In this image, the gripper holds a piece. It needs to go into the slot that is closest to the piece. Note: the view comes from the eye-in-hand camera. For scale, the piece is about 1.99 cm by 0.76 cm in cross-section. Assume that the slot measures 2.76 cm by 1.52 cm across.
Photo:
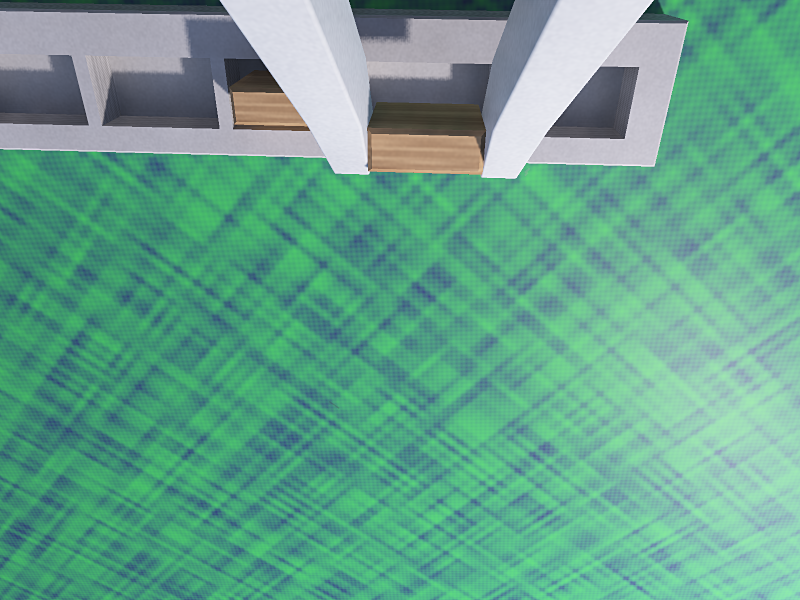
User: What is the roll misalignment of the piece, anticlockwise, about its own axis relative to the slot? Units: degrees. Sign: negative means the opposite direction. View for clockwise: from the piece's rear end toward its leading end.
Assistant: 0
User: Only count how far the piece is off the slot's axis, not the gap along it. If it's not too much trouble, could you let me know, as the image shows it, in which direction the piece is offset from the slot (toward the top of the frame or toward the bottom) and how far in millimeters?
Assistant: Toward the bottom of the frame, 1 mm
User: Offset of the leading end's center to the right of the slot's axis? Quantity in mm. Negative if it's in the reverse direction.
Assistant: 0
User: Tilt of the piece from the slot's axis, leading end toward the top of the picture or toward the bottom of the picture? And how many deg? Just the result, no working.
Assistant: 0 degrees
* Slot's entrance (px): [427, 99]
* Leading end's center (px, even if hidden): [426, 121]
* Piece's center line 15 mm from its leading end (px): [426, 142]
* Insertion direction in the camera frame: [0.05, -0.51, 0.86]
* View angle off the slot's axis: 12 degrees
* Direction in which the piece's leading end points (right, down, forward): [0.05, -0.50, 0.86]
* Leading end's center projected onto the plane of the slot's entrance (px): [427, 105]
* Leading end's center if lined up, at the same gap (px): [427, 115]
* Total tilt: 0 degrees
